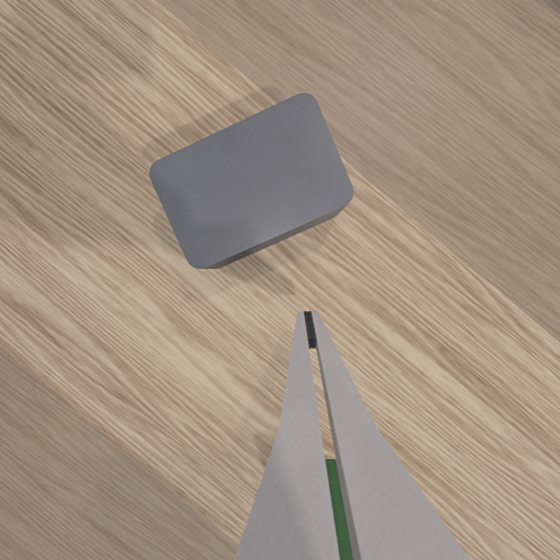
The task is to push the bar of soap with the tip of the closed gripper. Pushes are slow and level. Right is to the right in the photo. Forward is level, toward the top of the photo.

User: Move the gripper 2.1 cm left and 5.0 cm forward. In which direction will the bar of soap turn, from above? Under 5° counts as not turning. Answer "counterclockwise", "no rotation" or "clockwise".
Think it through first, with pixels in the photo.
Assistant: The push goes from [307, 316] to [266, 219].
In the photo, it goes mostly up.
The center of mass is at [254, 191].
The push's line passes through the center of mass.
Pushing up, through the center of mass, slides it with almost no turn.
Answer: no rotation
